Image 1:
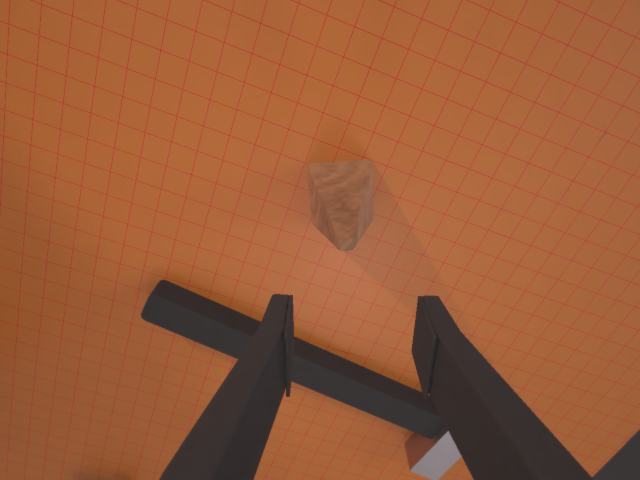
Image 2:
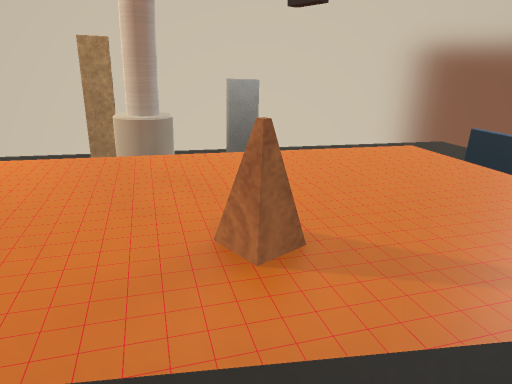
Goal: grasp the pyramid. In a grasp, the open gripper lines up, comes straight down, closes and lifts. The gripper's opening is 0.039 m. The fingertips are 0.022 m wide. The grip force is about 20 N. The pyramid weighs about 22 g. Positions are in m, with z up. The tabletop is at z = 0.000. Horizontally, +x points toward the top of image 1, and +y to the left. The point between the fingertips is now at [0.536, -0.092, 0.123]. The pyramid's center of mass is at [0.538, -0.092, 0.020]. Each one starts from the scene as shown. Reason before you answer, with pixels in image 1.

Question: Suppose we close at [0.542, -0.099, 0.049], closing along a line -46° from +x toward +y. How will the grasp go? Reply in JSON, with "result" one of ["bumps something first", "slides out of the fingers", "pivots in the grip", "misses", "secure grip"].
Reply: Open fingertips: [329, 245] and [391, 193]
Their height above the table: 0.049 m
Way in: clear.
The fingers overlap it by 0.020 m from their tips.
Width at the pads: 0.019 m
Once gripped, the pads press on it about 20° from head-on.
Weight: about 22 g
Center of mass: [342, 204], 0.000 m horizontally from the middle of where it's gripped
The pads can hold that.
Answer: {"result": "secure grip"}

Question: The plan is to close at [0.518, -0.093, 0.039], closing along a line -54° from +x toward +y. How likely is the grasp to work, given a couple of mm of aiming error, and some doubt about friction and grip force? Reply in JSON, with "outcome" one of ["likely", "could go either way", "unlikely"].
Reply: Open fingertips: [315, 273] and [377, 234]
Their height above the table: 0.039 m
Way in: clear.
The fingers overlap it by 0.021 m from their tips.
They meet a corner or a slope.
That's too steep for friction to hold.
Answer: {"outcome": "unlikely"}

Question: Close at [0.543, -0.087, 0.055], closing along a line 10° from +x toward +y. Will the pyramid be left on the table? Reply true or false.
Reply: Open fingertips: [327, 181] and [340, 258]
Their height above the table: 0.055 m
Way in: clear.
The fingers overlap it by 0.015 m from their tips.
Width at the pads: 0.013 m
Once gripped, the pads press on it about 15° from head-on.
Weight: about 22 g
Center of mass: [342, 204], 0.000 m horizontally from the middle of where it's gripped
The pads can hold that.
Answer: false
